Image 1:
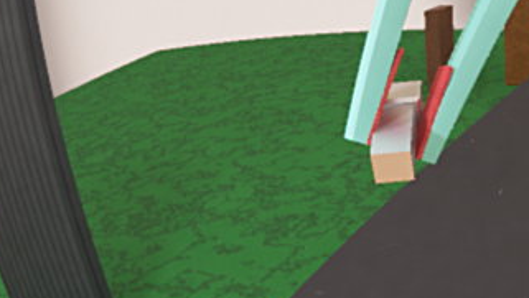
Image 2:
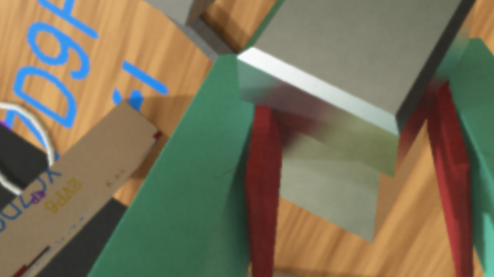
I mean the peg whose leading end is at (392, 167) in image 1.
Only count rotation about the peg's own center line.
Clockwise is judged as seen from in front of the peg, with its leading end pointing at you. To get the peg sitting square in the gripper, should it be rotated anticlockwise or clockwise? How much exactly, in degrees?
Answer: clockwise, 31°

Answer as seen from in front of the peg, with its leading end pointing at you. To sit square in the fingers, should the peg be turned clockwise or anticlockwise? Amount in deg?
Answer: clockwise, 31°

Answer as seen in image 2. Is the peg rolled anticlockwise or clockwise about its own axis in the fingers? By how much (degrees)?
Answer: clockwise, 31°
